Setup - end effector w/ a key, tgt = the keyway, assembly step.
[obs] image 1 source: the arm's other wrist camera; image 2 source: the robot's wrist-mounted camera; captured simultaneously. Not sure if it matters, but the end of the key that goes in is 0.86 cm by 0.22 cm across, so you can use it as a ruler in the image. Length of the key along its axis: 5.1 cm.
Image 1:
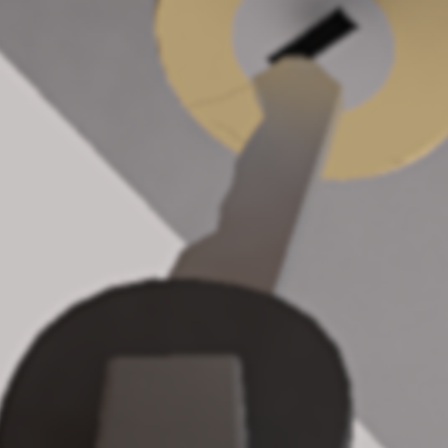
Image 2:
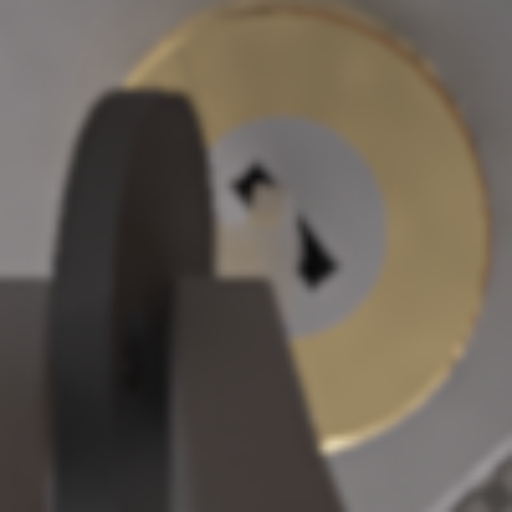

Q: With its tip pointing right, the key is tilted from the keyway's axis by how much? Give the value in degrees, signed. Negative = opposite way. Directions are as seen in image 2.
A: 11
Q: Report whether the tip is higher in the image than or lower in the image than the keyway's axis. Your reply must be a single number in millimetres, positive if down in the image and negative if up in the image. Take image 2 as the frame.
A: 0
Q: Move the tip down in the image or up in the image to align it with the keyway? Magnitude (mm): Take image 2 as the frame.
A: 0 mm
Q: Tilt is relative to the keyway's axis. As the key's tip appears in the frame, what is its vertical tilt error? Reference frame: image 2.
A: Tip tilted down
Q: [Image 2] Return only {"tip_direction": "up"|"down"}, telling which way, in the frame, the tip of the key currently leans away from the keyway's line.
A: {"tip_direction": "down"}
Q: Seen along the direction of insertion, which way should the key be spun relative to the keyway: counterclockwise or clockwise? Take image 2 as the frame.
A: It should be spun counterclockwise.
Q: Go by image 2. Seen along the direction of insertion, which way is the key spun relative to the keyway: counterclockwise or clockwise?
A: It's spun clockwise.
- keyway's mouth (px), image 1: (311, 43)
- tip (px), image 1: (301, 69)
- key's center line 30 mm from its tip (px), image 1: (206, 330)
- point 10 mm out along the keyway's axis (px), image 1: (290, 99)
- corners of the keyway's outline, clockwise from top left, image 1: (264, 58), (339, 4), (360, 27), (284, 79)
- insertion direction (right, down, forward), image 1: [0.32, -0.44, 0.84]
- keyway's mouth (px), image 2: (284, 225)
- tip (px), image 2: (282, 237)
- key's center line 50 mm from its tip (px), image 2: (82, 363)
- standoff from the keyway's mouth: 5 mm
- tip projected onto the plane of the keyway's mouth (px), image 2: (283, 224)
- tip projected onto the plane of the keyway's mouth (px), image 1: (311, 43)
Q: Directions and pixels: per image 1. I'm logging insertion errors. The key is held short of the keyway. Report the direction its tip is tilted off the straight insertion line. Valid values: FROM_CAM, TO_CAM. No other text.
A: TO_CAM
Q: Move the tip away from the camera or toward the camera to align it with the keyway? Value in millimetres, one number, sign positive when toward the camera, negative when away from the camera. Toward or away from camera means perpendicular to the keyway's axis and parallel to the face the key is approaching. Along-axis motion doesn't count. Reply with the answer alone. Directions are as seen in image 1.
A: 0
